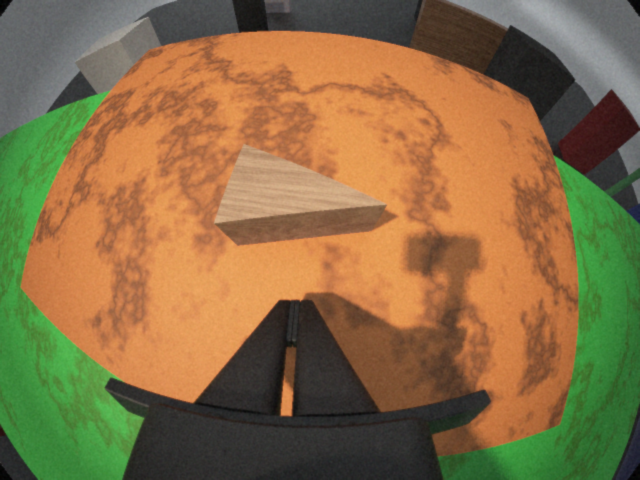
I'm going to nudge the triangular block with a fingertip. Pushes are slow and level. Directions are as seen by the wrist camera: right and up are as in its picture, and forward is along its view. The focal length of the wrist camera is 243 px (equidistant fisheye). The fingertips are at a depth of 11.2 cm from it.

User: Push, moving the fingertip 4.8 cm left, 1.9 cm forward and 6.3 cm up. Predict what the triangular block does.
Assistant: It slides, and turns clockwise by about 40° (seen from above).

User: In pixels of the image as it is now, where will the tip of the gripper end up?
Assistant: (218, 183)

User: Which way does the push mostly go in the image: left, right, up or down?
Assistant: up

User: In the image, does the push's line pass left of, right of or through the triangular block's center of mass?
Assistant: Left of it
